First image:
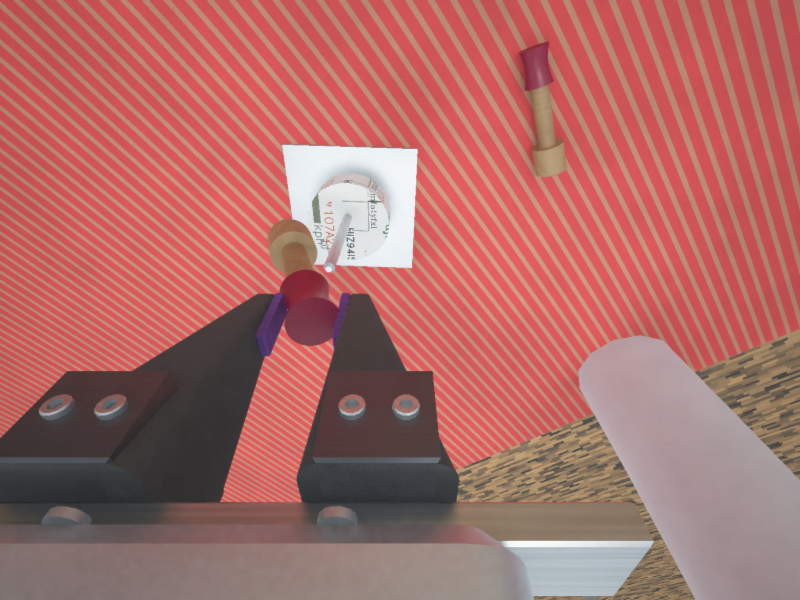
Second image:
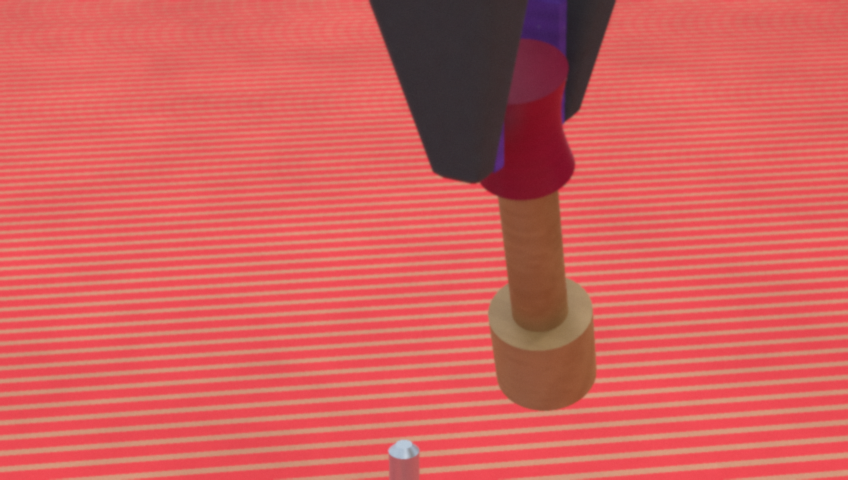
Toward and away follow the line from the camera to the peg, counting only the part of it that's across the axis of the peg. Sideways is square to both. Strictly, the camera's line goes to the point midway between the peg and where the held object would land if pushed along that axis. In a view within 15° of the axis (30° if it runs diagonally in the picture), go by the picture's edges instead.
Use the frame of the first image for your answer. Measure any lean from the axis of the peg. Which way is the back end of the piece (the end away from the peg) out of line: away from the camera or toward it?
Toward it
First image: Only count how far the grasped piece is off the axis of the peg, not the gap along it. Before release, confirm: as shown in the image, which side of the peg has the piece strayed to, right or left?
Left
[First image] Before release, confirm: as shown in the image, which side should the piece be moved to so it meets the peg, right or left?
Right
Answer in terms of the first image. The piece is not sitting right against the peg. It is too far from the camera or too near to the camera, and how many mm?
Too near to the camera, by 14.5 mm.
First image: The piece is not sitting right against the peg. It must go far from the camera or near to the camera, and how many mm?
Far from the camera, by 14.5 mm.
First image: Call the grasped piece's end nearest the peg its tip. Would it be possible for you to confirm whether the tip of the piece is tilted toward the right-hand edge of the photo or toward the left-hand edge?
It is tilted toward the left-hand edge.
